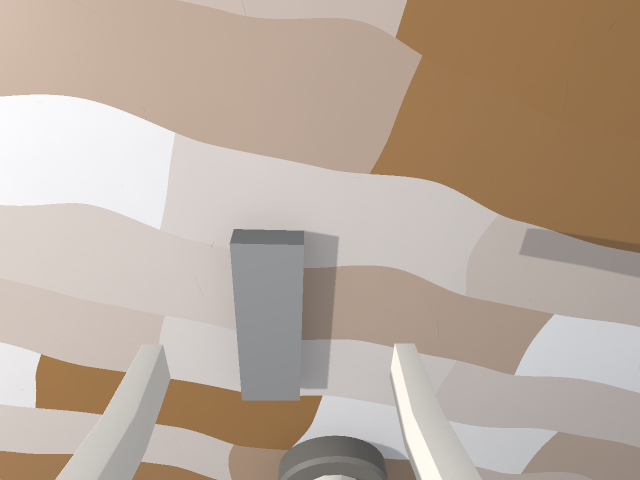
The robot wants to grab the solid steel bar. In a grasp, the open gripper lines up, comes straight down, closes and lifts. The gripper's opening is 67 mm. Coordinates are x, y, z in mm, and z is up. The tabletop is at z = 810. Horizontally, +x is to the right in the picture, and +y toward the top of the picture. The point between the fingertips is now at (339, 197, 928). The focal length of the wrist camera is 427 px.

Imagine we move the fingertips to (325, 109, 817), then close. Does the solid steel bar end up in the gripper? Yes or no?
Yes
